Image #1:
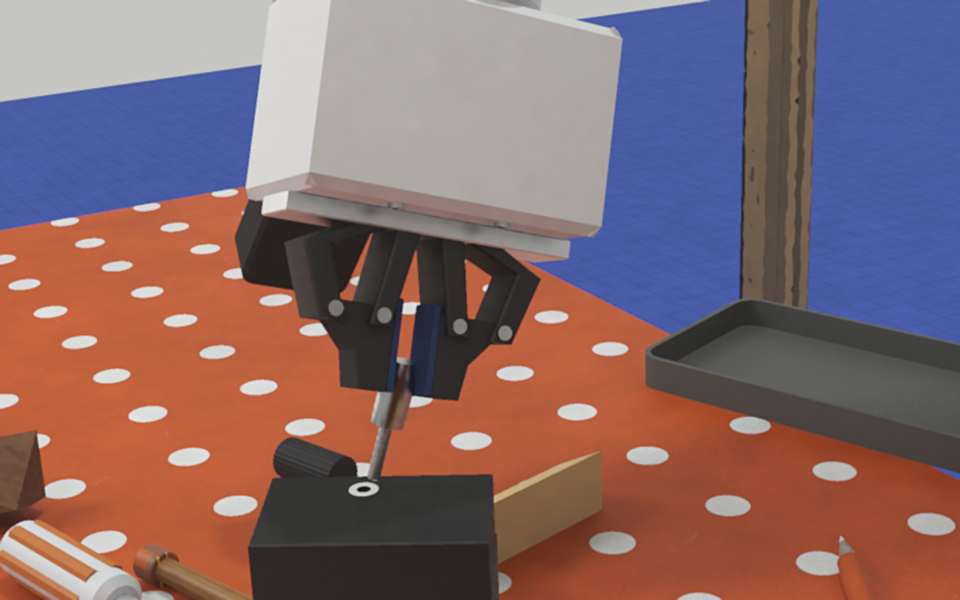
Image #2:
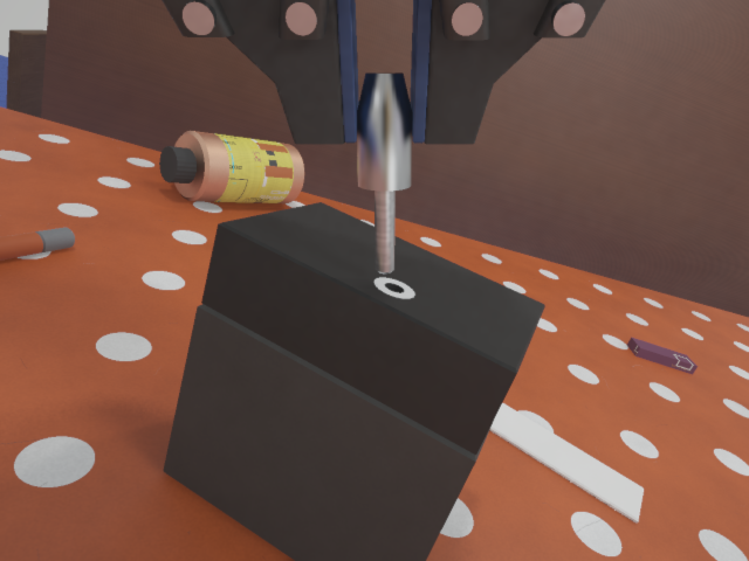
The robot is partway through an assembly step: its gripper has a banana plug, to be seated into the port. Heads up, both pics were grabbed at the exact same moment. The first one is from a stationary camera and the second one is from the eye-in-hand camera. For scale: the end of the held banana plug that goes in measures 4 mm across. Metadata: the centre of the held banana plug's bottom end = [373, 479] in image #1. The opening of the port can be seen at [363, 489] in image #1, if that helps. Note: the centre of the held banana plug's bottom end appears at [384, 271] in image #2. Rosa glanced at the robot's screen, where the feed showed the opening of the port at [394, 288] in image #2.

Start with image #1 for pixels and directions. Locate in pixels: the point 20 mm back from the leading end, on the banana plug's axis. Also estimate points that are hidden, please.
[389, 417]

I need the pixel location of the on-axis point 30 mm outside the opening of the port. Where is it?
[357, 398]

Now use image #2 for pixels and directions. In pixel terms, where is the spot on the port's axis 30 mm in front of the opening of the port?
[445, 148]

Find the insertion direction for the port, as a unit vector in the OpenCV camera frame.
[-0.31, 0.87, 0.37]

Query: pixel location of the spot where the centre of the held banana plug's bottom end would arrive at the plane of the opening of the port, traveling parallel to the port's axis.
[380, 283]

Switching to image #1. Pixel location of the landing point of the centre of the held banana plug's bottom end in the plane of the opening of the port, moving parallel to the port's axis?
[373, 487]

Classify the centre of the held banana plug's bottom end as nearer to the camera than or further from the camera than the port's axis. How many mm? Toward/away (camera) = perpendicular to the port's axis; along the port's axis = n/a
0.7 mm further

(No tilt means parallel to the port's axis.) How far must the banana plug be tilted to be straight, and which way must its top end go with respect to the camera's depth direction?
6 degrees, top end toward the camera

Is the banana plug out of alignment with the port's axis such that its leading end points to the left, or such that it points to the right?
left

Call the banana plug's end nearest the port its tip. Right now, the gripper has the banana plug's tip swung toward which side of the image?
Left

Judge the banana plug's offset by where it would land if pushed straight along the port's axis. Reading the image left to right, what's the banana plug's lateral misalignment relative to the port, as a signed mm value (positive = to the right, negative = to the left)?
+3.0 mm

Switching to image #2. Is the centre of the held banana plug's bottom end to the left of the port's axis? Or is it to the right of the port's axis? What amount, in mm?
3.1 mm left

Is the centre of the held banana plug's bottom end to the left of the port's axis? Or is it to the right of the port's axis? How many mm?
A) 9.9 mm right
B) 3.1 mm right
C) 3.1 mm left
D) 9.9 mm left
C

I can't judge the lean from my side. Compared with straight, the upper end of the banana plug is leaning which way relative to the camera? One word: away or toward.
toward
